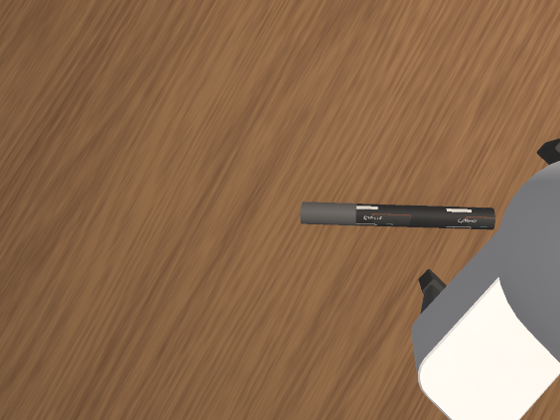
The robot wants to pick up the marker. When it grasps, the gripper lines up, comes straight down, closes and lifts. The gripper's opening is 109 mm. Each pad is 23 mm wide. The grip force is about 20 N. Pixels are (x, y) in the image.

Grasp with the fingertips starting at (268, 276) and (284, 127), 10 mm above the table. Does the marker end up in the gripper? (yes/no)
no
